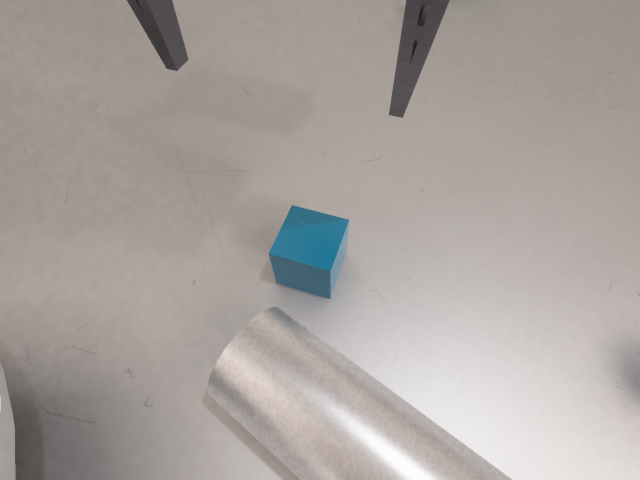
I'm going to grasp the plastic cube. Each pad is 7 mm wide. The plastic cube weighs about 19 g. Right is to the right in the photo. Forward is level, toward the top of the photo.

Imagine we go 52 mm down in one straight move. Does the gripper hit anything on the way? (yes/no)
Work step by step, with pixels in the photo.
Path of the gripper's tip: (280, 85) to (293, 189)
Height above the table: 88 mm to 37 mm
Nothing is in the way.
Answer: no
